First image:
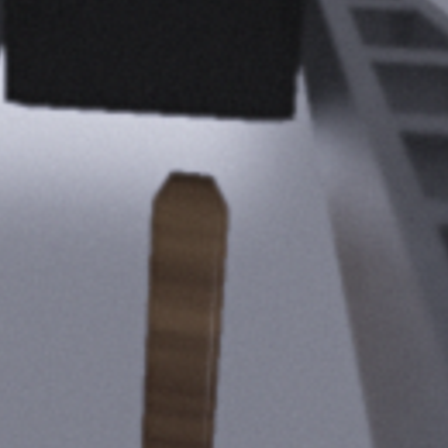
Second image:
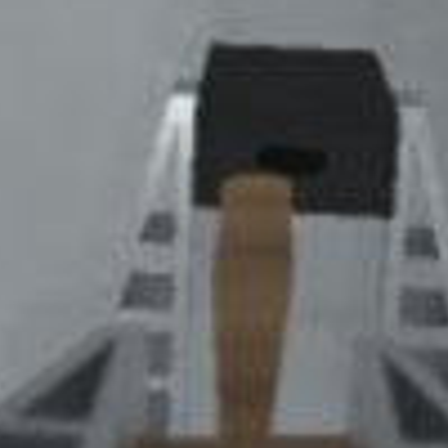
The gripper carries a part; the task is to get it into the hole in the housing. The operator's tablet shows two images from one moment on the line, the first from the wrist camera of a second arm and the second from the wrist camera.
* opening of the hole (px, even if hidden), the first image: (153, 79)
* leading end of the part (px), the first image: (191, 178)
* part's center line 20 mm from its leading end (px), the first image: (184, 309)
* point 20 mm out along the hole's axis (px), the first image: (147, 218)
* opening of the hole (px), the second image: (291, 161)
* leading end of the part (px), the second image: (256, 181)
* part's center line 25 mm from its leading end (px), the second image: (254, 234)
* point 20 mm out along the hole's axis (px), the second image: (293, 197)
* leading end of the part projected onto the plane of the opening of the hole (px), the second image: (258, 156)
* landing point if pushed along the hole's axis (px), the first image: (197, 79)
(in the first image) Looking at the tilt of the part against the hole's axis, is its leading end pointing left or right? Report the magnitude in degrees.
0.0 deg
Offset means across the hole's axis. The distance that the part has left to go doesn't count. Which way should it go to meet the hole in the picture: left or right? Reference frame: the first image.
Left
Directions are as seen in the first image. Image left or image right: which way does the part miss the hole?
Image right
